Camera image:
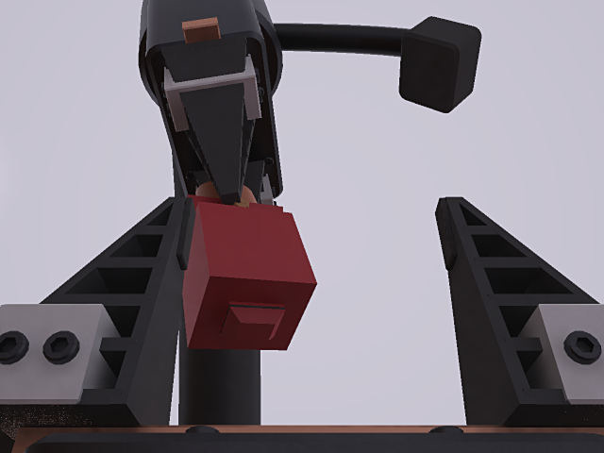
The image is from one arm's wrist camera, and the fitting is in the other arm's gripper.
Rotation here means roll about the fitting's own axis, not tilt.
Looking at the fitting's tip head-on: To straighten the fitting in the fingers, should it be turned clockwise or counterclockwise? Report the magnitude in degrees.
counterclockwise, 23.7 deg
